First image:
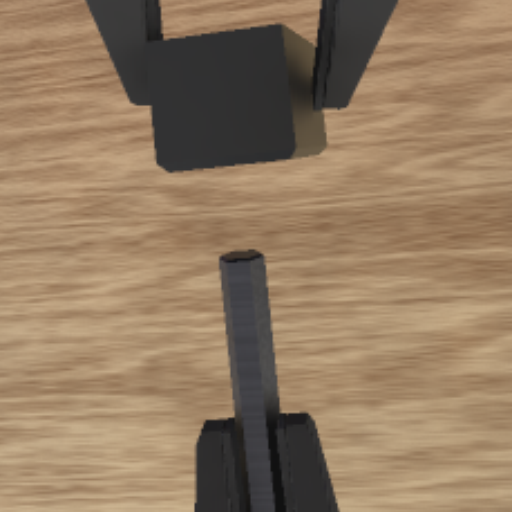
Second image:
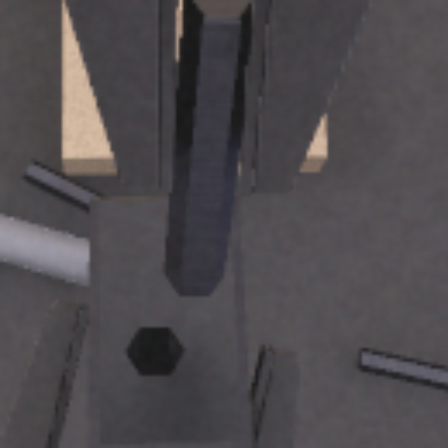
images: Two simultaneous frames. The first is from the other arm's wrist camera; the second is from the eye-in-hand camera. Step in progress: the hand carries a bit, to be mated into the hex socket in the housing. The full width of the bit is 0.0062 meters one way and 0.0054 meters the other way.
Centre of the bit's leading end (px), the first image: (241, 254)
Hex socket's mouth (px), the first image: (256, 162)
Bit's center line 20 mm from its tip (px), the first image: (256, 405)
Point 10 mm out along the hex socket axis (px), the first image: (265, 241)
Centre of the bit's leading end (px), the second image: (194, 275)
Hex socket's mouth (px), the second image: (155, 351)
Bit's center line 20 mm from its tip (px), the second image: (205, 156)
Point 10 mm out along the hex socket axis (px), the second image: (155, 312)
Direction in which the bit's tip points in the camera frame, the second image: [-0.05, 0.63, 0.78]
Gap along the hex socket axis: 11.7 mm
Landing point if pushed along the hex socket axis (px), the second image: (191, 322)
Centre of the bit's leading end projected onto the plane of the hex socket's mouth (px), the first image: (231, 165)
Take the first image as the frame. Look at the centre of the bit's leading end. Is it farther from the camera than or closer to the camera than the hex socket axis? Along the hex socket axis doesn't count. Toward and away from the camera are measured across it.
Farther
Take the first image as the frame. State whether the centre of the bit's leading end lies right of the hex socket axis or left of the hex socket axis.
Left
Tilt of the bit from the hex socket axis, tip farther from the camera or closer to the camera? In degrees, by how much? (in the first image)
8° closer
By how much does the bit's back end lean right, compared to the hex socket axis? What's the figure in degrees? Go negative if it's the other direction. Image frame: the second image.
2
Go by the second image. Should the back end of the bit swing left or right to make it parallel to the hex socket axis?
Left
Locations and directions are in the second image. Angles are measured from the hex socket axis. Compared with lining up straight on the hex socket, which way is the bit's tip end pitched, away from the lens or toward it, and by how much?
Toward the lens, 7°
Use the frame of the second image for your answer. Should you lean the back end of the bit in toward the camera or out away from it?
toward
